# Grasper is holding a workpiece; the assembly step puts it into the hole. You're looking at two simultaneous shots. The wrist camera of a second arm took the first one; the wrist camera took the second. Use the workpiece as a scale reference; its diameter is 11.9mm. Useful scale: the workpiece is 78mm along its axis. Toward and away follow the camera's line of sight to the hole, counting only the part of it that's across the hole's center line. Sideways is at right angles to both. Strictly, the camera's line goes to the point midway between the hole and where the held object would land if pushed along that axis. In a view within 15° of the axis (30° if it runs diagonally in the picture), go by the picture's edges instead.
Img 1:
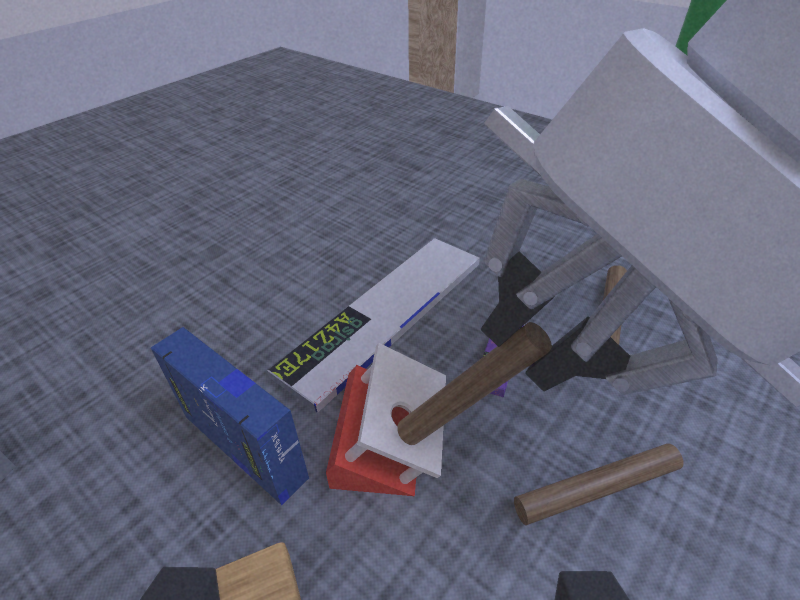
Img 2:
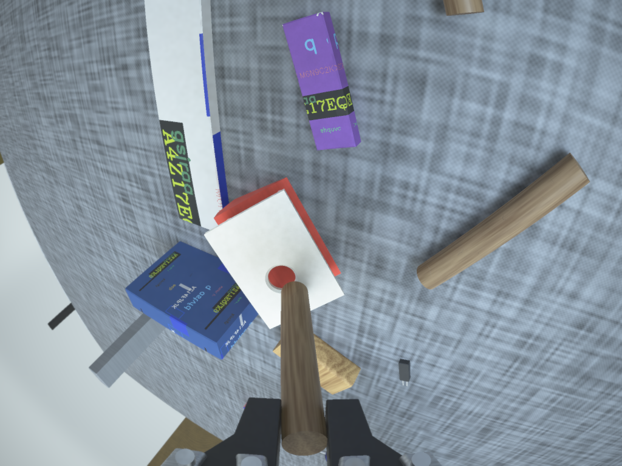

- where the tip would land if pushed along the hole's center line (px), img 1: (406, 433)
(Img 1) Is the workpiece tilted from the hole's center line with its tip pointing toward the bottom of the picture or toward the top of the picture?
up
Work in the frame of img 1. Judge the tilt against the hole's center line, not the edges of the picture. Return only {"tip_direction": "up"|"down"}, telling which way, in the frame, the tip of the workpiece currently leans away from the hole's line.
{"tip_direction": "up"}
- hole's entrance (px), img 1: (404, 416)
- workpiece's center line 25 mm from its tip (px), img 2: (296, 326)
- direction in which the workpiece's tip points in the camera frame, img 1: [-0.54, 0.56, 0.62]
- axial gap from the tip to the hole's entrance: 1.8 mm
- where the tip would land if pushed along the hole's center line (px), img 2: (294, 291)
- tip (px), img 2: (294, 293)
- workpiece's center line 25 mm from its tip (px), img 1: (443, 406)
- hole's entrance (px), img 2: (281, 279)
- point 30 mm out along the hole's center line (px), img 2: (277, 318)
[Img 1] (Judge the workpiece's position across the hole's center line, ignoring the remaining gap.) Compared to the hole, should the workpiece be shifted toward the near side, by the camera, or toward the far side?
Toward the far side, 5.3 mm.
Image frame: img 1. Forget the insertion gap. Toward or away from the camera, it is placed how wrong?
Too much toward the camera
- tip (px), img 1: (409, 431)
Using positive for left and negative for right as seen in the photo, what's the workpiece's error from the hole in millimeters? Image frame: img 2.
-6.0 mm
